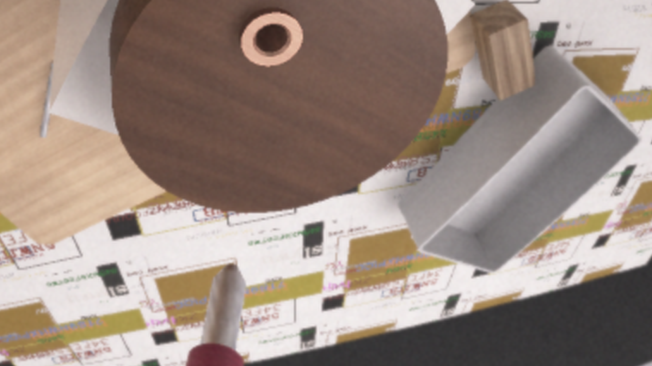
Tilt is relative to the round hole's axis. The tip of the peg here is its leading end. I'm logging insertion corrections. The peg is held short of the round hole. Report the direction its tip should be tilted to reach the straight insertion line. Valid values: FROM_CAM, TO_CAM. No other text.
TO_CAM

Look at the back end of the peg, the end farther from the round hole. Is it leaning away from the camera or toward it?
Toward it

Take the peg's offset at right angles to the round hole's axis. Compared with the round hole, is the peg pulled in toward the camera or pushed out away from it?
Pushed out

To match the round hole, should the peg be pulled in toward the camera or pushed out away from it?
Pulled in

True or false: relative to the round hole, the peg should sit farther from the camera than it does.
False

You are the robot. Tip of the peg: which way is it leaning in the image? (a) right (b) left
a

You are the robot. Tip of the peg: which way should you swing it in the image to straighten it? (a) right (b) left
b

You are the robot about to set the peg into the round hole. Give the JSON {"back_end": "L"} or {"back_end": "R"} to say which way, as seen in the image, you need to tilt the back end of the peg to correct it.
{"back_end": "R"}

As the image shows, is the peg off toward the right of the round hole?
No
